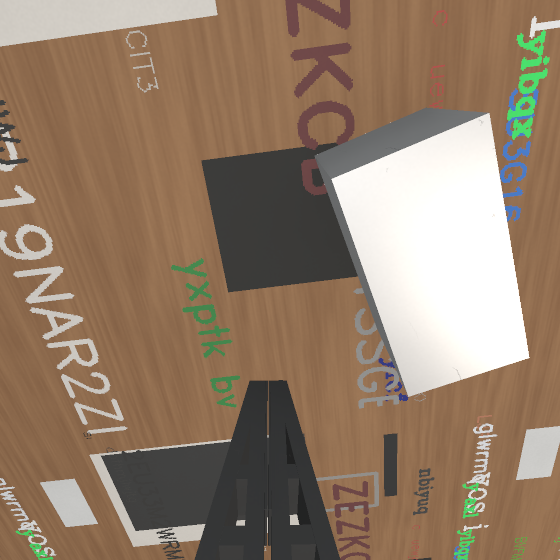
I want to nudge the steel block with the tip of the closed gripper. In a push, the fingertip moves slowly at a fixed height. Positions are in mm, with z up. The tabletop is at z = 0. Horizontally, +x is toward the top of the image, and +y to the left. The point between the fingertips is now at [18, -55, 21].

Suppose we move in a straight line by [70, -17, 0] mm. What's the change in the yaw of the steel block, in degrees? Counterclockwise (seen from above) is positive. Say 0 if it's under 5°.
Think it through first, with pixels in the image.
The push goes from [268, 396] to [345, 135].
In the image, it goes mostly up.
The center of mass is at [417, 252]. Projected to the push's height, it's at [424, 260].
The push's line passes left of the center of mass.
Pushing up, left of the center of mass, turns it clockwise.
Answer: -17

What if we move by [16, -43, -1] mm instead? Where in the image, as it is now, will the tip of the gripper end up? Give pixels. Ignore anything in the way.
[425, 346]

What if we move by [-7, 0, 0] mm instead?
[268, 414]
